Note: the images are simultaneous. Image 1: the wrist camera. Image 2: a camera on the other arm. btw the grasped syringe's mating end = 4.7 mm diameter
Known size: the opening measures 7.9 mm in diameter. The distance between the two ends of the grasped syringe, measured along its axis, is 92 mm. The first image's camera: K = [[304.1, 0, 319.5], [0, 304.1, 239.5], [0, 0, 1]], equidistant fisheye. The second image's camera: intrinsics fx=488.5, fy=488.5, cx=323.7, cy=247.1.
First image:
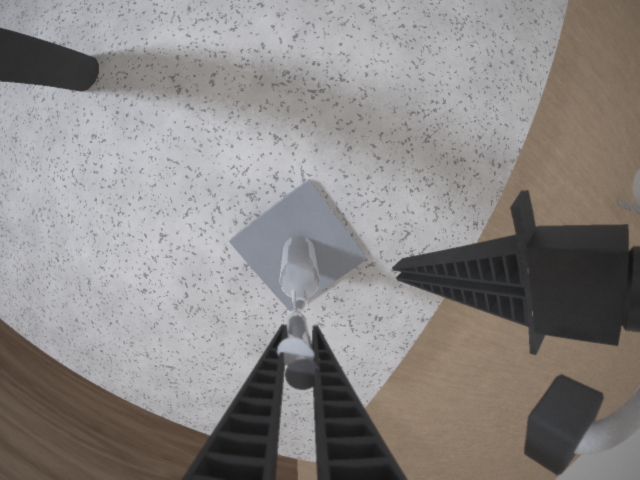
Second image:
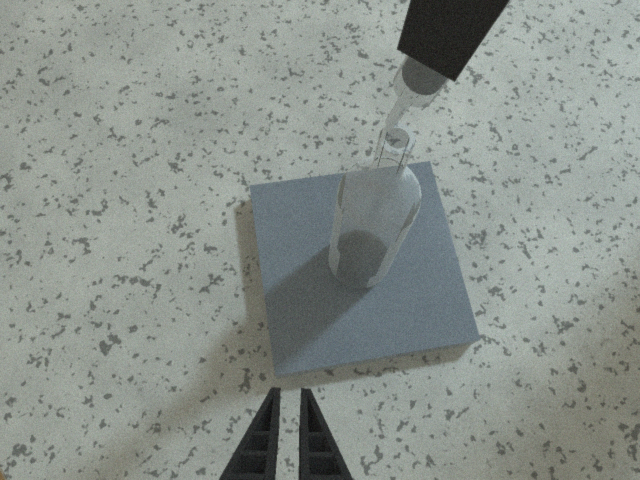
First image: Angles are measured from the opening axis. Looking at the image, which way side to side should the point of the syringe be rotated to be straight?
Right
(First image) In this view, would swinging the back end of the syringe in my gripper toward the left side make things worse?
No
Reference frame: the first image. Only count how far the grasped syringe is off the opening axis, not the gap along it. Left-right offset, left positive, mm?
4.1 mm
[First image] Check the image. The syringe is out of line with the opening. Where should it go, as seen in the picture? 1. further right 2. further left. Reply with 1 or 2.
1
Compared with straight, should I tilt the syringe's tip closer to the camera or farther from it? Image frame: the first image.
Closer to the camera.
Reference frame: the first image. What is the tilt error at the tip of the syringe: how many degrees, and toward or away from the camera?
11° away from the camera
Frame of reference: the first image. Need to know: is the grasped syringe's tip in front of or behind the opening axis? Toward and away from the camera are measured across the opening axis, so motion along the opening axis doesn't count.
Behind
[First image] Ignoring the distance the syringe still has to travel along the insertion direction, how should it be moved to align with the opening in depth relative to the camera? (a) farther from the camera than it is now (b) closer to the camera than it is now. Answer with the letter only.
b
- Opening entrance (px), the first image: (300, 304)
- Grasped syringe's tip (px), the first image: (294, 310)
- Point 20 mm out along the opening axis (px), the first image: (300, 319)
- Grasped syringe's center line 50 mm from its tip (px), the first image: (298, 338)
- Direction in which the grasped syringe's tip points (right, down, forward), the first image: [-0.12, -0.10, 0.99]
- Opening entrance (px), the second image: (397, 138)
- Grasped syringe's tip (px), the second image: (390, 122)
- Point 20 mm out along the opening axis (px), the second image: (409, 99)
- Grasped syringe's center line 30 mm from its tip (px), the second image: (425, 71)
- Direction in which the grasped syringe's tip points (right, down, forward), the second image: [-0.19, 0.23, 0.96]
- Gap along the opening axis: 0.5 mm
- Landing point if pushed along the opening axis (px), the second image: (390, 123)
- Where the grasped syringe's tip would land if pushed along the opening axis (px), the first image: (294, 310)
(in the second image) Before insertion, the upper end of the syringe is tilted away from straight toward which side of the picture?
Right
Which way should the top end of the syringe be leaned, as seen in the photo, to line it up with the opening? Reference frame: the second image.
Left
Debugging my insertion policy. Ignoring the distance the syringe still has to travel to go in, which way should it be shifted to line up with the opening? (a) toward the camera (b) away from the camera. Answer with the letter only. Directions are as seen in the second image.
a
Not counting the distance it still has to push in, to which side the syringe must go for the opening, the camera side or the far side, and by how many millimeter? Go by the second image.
To the camera side, 4.9 mm.
